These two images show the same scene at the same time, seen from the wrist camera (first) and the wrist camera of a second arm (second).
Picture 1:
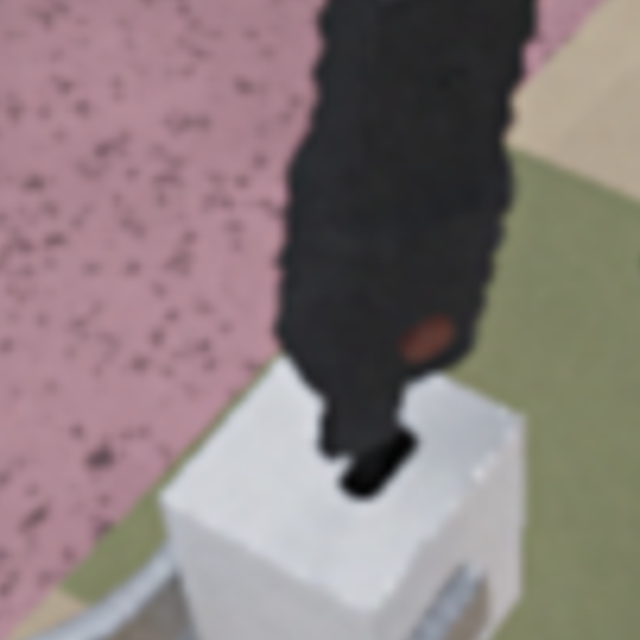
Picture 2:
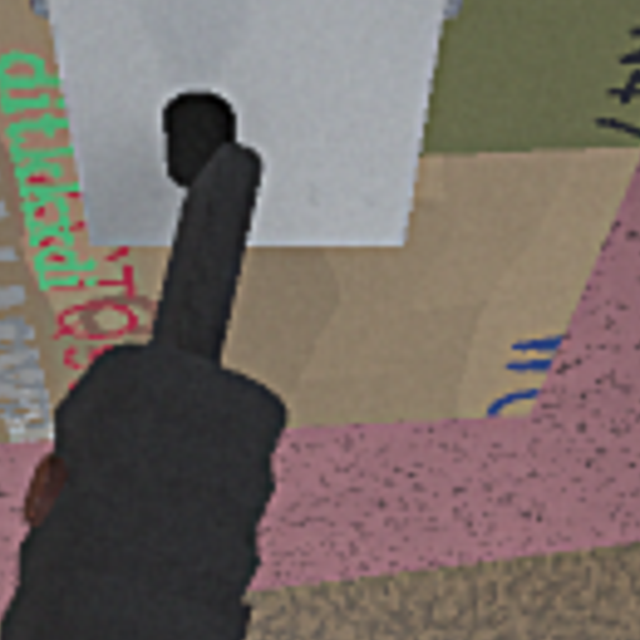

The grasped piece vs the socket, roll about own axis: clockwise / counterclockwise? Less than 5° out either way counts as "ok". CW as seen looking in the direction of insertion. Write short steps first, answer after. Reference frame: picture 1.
Across its leading end, its midline runs from (319,454) to (394,421)
Matched to the socket, that would run from (332,467) to (381,408)
So it's rolled about 26° clockwise
Answer: clockwise
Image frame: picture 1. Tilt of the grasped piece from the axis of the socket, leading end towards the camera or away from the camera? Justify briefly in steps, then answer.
Leading end at (357,437)
50 mm back along its center line: (417,91)
If it were straight, that would be at (313,29)
The difference has a component of 59.9 px towards the camera
At about 9.75 px/mm, that's 59.9 / 9.75 = 6.1 mm
Its back end leans asin(6.1 / 50) = 7° that way, so its leading end points away from the camera
Answer: away
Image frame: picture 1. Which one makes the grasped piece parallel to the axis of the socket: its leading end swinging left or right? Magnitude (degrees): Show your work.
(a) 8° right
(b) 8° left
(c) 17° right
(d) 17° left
Leading end at (357,437)
50 mm back along its center line: (417,91)
If it were straight, that would be at (313,29)
The difference has a component of 96.7 px right
At about 13.76 px/mm, that's 96.7 / 13.76 = 7.0 mm
Its back end leans asin(7.0 / 50) = 8° that way, so its leading end points left
Answer: a
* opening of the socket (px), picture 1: (378,461)
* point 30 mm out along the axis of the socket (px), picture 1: (359,254)
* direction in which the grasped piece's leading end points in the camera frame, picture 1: [-0.15, 0.36, 0.92]
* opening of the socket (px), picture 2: (200,144)
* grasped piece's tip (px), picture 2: (223,180)
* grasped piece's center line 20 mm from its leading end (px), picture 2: (165,429)
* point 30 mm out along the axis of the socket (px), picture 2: (196,528)
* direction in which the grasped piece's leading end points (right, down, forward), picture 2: [0.19, -0.93, 0.31]
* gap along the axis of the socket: 3.7 mm
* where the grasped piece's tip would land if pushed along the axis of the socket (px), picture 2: (223,135)
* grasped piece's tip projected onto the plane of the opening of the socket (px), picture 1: (359,460)
